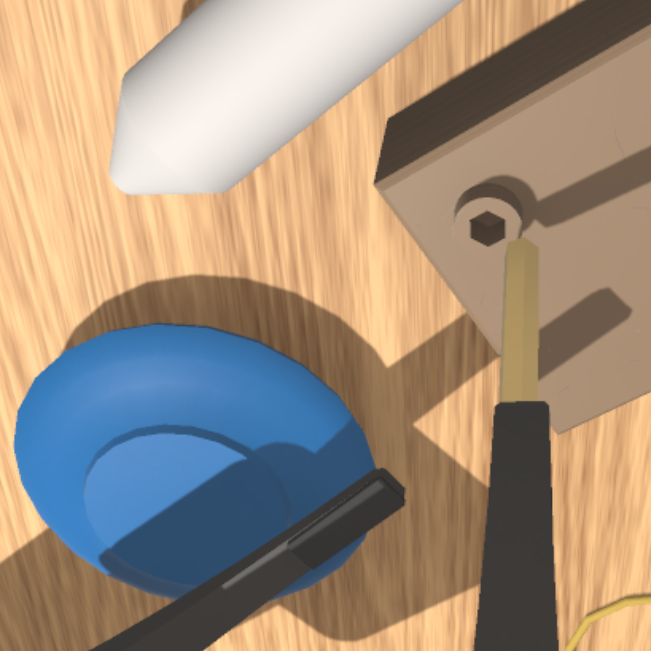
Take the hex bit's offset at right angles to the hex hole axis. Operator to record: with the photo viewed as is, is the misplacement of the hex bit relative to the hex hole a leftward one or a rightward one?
Rightward

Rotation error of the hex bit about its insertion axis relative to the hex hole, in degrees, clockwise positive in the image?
+12

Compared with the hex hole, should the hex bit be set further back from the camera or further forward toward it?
Further forward

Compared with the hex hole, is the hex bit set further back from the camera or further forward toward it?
Further back
